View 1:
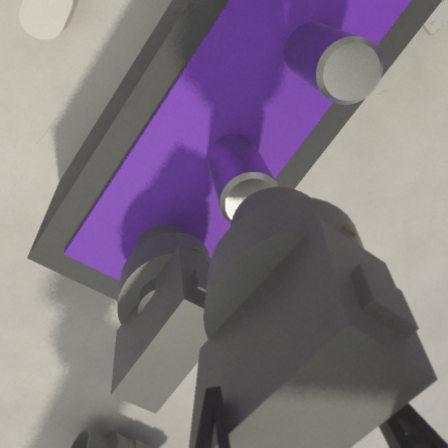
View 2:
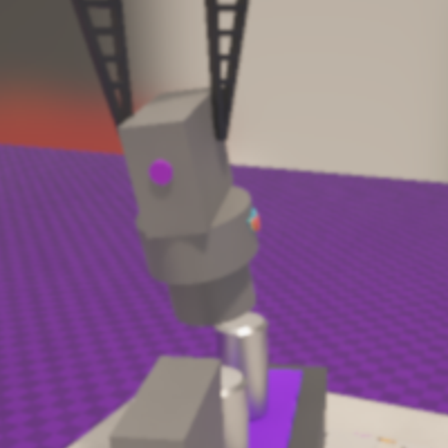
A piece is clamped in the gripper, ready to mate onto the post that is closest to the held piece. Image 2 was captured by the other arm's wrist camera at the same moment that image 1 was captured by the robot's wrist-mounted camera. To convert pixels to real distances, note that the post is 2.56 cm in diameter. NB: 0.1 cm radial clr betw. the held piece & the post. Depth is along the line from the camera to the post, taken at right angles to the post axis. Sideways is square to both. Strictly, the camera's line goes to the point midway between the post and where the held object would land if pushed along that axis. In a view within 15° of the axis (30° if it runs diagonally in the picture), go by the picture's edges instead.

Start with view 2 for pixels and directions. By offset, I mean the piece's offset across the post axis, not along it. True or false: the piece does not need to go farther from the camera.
True
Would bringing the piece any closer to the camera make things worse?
No
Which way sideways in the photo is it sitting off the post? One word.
right
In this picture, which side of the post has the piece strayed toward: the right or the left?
It has strayed toward the right.
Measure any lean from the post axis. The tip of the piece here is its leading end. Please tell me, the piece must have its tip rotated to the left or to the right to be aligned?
To the left.
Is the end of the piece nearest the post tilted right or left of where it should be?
right
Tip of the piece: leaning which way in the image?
Right
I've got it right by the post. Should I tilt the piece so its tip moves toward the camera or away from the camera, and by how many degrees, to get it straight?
Tip toward the camera, 5°
